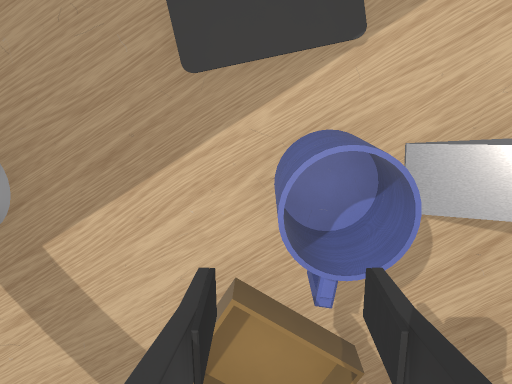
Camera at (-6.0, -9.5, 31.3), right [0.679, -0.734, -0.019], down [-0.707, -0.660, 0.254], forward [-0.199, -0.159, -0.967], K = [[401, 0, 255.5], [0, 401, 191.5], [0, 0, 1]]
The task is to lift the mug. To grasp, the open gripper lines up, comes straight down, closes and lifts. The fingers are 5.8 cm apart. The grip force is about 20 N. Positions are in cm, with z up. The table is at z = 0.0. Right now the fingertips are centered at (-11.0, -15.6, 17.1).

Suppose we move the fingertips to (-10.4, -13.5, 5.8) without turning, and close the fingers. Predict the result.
It's held firmly, and lifts cleanly.

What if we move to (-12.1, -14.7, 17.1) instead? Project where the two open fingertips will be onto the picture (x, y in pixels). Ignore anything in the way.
(180, 296) and (327, 296)

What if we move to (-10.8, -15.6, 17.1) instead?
(219, 289) and (367, 289)
